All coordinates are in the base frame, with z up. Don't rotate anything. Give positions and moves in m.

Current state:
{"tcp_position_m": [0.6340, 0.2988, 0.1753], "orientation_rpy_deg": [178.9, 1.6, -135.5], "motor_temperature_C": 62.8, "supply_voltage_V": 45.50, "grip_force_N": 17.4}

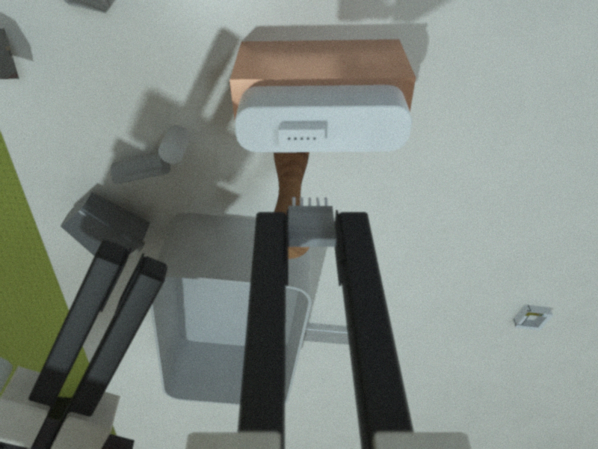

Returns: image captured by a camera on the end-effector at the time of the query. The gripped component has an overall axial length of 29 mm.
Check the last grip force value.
17.4 N
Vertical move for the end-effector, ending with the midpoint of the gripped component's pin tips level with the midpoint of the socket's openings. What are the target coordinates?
[0.6340, 0.2988, 0.1137]
